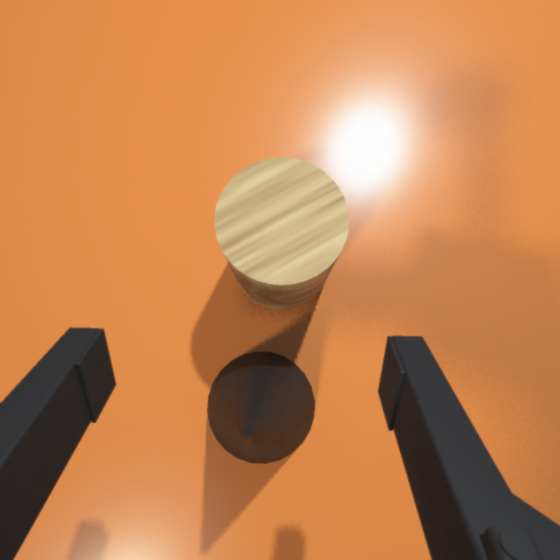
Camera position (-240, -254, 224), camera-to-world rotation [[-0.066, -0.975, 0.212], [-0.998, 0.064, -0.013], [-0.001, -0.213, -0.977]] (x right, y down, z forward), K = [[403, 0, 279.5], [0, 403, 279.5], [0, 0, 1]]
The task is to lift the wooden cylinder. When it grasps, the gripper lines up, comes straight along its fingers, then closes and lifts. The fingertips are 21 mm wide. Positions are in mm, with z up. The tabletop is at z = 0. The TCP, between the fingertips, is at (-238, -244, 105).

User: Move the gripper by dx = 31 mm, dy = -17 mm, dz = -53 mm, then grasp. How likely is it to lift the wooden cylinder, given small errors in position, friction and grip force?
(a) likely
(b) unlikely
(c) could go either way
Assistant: c

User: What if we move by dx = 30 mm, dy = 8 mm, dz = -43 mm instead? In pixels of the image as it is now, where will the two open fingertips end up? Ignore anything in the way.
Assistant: (135, 286) and (327, 290)

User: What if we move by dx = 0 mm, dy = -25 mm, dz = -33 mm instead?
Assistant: (214, 355) and (427, 360)

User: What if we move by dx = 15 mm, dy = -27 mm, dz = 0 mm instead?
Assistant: (201, 302) and (464, 308)

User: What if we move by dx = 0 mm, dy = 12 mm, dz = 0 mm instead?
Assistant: (69, 360) and (341, 367)

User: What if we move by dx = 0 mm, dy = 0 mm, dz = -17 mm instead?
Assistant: (131, 358) and (368, 364)

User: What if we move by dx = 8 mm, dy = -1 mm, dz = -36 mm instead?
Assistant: (153, 339) and (359, 344)
